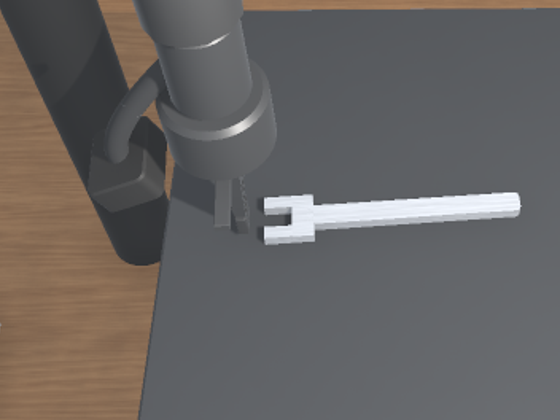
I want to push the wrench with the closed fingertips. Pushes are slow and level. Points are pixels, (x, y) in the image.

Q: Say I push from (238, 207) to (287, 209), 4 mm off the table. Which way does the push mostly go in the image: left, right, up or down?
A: right

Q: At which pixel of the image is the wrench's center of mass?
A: (380, 213)

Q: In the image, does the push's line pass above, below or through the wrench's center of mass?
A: Through it

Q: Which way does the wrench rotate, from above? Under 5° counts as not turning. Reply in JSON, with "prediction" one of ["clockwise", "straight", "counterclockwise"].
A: {"prediction": "straight"}
